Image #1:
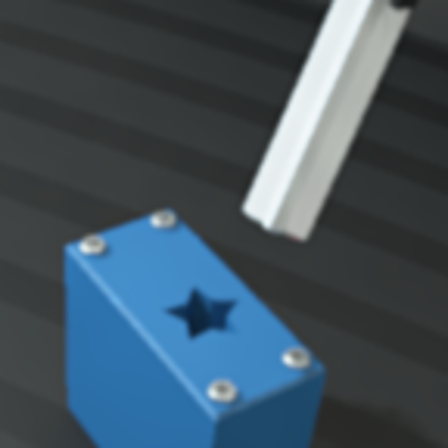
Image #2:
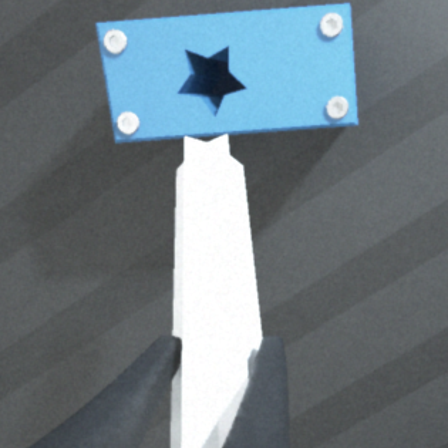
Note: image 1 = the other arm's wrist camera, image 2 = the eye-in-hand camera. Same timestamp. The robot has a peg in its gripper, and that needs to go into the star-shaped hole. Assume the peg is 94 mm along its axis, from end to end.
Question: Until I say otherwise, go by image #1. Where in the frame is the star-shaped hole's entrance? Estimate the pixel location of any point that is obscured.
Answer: (204, 313)
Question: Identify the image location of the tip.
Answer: (275, 227)
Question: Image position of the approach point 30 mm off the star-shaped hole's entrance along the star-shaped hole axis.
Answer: (214, 222)
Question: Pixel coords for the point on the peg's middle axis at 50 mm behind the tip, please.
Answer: (356, 45)
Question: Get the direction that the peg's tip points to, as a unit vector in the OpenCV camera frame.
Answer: [-0.37, 0.83, 0.43]
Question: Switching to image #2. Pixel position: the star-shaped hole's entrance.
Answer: (210, 79)
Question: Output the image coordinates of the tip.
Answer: (208, 157)
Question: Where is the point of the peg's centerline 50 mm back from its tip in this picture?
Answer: (214, 293)
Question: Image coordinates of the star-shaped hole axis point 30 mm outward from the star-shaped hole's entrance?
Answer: (184, 76)
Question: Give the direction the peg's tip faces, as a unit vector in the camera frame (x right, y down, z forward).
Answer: [-0.18, -0.68, 0.71]
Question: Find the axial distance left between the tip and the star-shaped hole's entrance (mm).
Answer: 19.9 mm
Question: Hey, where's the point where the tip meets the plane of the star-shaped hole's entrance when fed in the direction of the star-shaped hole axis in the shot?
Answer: (223, 150)
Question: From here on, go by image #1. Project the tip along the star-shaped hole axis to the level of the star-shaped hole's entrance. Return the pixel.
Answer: (266, 285)
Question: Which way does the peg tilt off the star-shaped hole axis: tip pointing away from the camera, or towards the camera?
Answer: Towards
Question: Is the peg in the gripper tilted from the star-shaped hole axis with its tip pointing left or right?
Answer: Left
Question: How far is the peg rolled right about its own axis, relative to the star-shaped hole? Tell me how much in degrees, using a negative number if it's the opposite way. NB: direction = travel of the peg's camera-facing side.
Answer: -4.4
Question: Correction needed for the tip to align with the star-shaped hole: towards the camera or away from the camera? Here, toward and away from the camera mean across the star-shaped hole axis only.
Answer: Towards
